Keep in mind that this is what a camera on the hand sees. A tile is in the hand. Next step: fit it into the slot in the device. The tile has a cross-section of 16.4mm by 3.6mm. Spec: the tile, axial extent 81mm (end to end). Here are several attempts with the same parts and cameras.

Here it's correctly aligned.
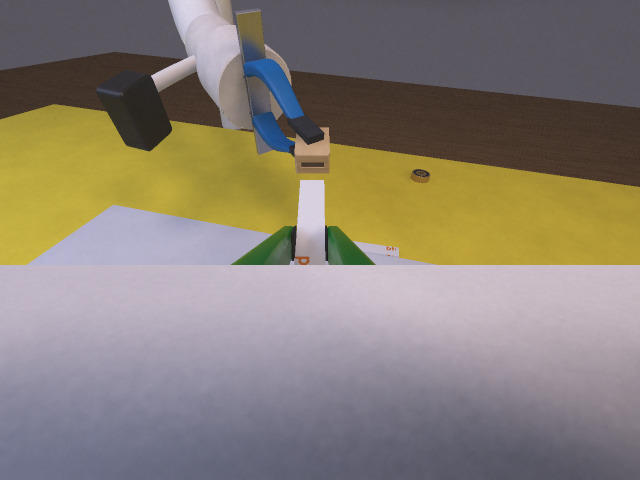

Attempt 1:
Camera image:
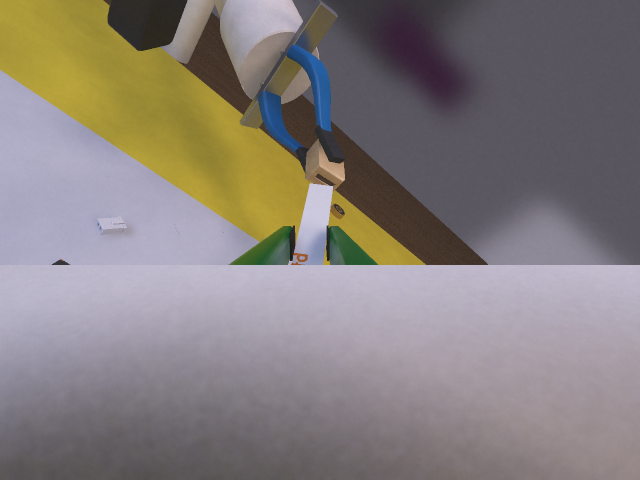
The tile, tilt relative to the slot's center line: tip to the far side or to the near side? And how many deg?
far side, 4.7°

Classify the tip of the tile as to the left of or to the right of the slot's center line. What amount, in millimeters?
left, 3 mm

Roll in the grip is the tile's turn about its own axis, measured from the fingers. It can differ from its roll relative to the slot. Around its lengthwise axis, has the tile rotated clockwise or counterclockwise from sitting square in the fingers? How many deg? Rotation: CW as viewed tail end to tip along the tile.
clockwise, 4.1°

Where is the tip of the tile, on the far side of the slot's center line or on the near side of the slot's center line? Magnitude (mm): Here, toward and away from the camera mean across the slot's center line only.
near side, 10 mm
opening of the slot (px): (325, 180)
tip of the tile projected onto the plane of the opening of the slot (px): (321, 169)
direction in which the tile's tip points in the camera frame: [0.11, -0.71, 0.70]
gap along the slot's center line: 19 mm

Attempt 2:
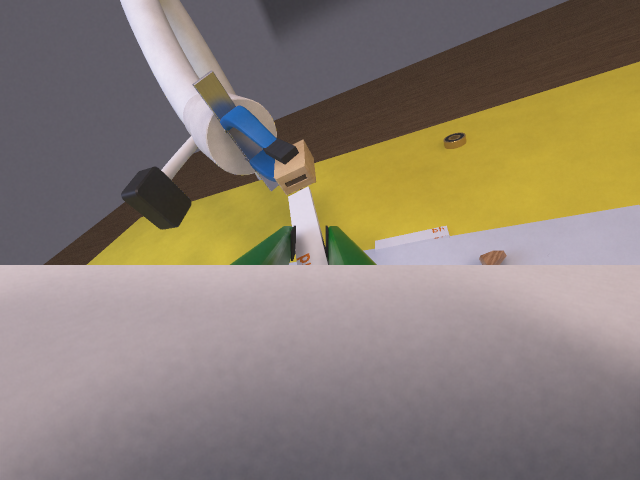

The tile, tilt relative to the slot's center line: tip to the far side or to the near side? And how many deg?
far side, 5.8°

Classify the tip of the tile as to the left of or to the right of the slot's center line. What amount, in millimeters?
right, 2 mm

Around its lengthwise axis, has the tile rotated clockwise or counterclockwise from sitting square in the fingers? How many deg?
counterclockwise, 25.4°

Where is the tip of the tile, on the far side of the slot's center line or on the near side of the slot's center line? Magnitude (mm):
far side, 4 mm
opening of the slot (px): (295, 181)
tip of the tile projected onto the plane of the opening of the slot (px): (299, 185)
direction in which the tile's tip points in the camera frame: [-0.15, -0.63, 0.76]
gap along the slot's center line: 9 mm

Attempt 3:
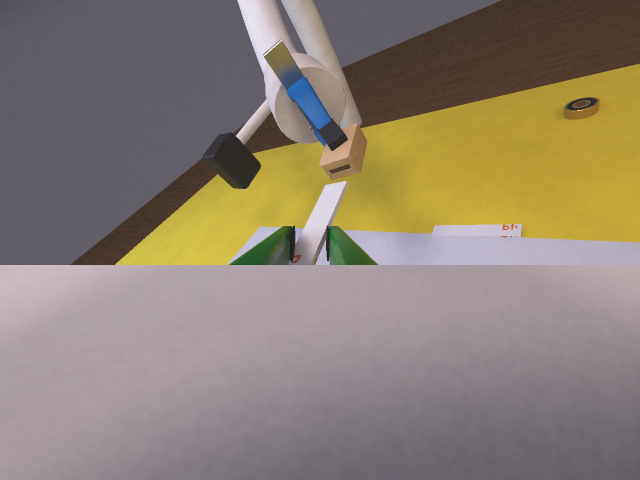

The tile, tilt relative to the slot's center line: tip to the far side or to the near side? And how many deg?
far side, 6.4°

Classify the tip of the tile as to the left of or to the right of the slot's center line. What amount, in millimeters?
right, 1 mm

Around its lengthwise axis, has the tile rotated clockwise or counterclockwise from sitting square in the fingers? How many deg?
counterclockwise, 26.0°

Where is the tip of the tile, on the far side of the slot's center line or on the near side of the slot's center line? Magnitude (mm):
near side, 3 mm
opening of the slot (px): (340, 169)
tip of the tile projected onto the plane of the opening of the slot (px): (341, 167)
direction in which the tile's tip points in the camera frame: [0.32, -0.72, 0.62]
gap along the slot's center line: 18 mm

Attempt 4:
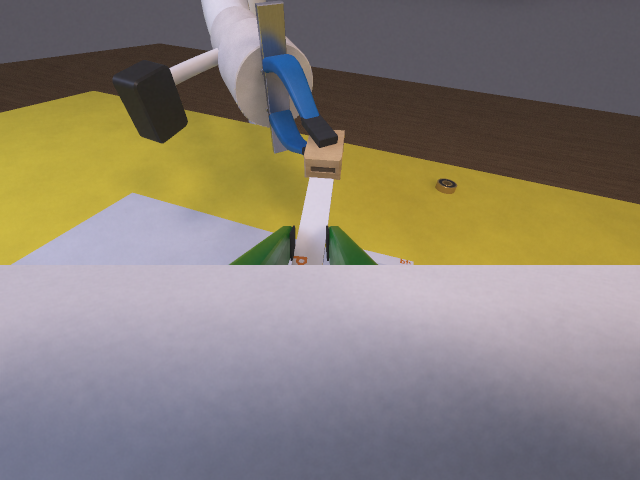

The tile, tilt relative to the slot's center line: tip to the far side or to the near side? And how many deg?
near side, 2.1°

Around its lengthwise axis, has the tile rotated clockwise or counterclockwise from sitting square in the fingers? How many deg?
counterclockwise, 0.3°

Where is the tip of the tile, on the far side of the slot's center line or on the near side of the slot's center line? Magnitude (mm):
far side, 4 mm
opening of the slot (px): (322, 170)
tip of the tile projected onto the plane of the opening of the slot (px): (322, 174)
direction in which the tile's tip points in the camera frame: [0.11, -0.79, 0.61]
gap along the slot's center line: 5 mm

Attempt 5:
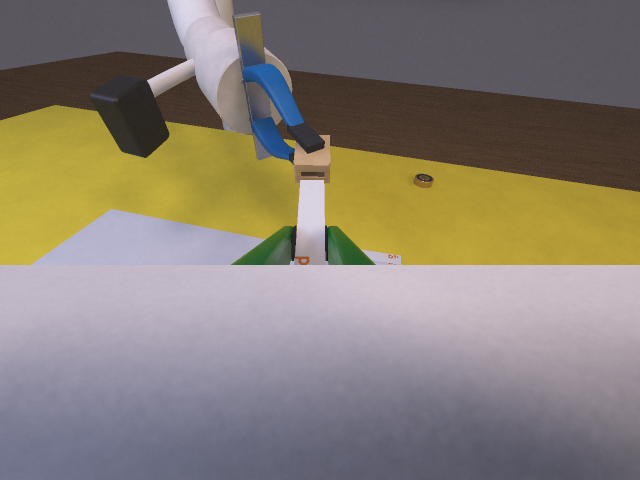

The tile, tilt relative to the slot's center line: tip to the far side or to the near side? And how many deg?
0.0°

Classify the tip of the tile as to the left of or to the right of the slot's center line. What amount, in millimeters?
0 mm

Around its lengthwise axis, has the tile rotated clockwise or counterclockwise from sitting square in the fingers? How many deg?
0.0°

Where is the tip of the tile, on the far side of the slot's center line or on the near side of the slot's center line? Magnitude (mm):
0 mm
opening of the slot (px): (312, 174)
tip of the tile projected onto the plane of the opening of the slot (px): (312, 174)
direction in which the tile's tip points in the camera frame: [0.00, -0.77, 0.64]
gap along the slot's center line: 8 mm
